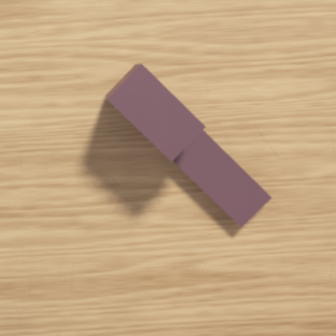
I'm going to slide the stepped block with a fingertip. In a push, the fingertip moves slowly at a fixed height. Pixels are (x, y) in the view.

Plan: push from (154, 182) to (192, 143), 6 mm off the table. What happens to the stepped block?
It slides, and turns counterclockwise by about 25° (seen from above).
